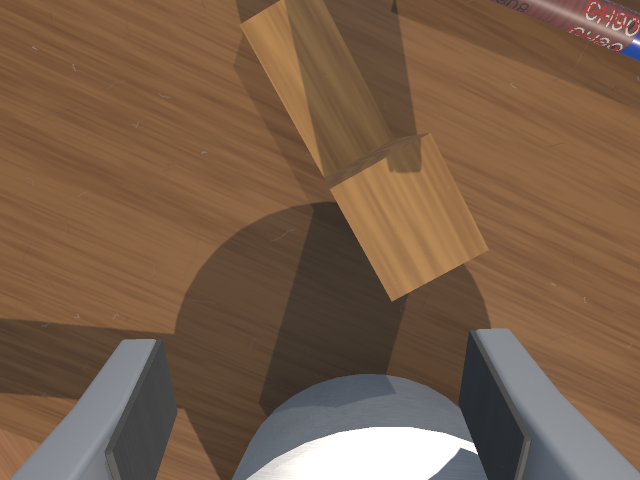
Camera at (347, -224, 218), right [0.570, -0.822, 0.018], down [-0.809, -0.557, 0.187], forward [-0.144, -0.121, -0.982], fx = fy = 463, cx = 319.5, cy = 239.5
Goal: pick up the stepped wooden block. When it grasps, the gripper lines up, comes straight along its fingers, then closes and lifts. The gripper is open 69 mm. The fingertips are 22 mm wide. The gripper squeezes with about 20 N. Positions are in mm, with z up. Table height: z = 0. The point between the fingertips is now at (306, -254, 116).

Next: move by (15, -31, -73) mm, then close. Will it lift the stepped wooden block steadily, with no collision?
No.

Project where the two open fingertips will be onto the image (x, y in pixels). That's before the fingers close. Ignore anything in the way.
(313, 299) and (488, 294)

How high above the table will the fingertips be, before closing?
44 mm

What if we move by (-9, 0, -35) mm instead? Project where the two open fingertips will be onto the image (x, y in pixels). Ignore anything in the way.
(189, 344) and (410, 338)

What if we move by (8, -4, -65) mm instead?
(243, 281) and (428, 276)

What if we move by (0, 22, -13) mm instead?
(112, 308) and (380, 300)

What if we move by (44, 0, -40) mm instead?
(284, 205) and (508, 199)
